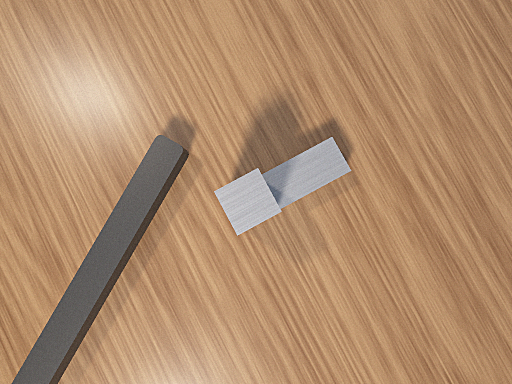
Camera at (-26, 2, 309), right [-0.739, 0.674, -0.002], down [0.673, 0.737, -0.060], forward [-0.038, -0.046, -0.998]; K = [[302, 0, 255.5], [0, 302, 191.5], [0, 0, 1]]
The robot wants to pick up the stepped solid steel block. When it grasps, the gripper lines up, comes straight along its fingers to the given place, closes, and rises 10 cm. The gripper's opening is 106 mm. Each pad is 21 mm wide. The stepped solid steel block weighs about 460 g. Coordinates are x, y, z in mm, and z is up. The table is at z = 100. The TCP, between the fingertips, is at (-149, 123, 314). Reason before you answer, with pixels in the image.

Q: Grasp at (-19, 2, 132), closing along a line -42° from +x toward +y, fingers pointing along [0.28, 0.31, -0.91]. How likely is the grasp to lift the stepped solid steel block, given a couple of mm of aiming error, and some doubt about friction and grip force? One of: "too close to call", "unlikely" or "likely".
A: Open fingertips: (156, 217) and (337, 216)
Their height above the table: 32 mm
Way in: clear.
The fingers overlap it by 33 mm from their tips.
Width at the pads: 33 mm
Once gripped, the pads press on it head-on.
Weight: about 460 g
Center of mass: (271, 191)
The pads can hold that.
Answer: likely
